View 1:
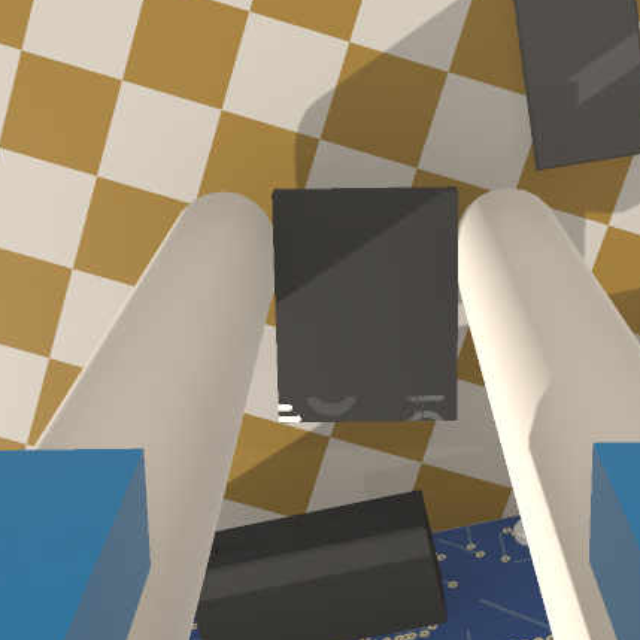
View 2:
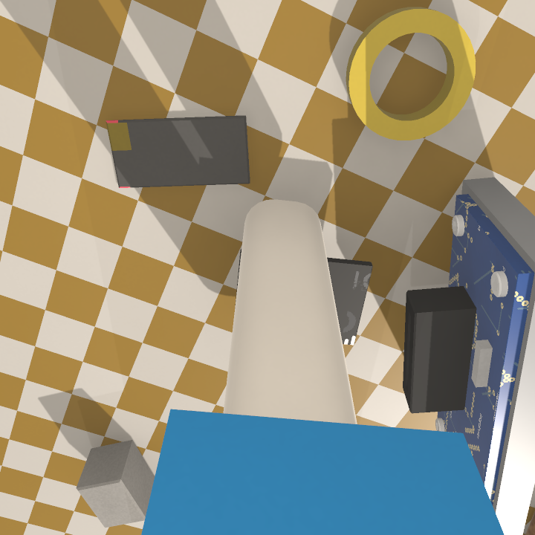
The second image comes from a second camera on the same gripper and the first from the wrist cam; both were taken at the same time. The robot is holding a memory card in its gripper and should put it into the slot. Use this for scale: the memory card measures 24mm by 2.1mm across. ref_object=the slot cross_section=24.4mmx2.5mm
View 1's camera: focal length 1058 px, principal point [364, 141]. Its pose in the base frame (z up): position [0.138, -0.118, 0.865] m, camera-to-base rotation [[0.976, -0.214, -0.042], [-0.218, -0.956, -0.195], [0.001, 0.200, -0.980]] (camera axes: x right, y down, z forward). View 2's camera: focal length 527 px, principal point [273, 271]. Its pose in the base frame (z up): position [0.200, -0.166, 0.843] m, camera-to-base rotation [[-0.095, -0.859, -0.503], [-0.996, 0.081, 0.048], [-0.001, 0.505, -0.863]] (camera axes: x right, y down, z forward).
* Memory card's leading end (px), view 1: [367, 418]
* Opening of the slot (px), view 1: [305, 530]
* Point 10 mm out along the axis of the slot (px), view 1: [287, 462]
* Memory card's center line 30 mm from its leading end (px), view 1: [365, 204]
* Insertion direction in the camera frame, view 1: [0.22, 0.96, 0.19]
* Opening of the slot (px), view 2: [408, 353]
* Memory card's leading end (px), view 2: [362, 305]
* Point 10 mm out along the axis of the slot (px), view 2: [367, 356]
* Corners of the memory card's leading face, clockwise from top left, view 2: [371, 261], [373, 266], [354, 345], [353, 340]
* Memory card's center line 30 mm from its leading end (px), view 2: [244, 293]
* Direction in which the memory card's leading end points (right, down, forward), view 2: [0.99, 0.10, 0.06]
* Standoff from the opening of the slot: 10 mm
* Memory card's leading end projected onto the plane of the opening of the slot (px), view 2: [403, 302]
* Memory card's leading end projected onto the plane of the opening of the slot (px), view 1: [384, 485]

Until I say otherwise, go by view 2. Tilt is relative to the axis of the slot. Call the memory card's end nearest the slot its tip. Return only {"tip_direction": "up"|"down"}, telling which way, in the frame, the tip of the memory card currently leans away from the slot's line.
{"tip_direction": "down"}

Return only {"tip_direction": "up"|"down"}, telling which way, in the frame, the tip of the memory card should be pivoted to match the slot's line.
{"tip_direction": "up"}

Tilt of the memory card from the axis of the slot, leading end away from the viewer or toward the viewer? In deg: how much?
Away, 7 degrees

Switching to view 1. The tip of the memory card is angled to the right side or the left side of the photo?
It is angled to the left side.

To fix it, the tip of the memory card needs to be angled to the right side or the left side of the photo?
It needs to be angled to the right side.

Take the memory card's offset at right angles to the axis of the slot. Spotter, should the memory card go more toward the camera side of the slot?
Yes

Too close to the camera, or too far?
Too far.
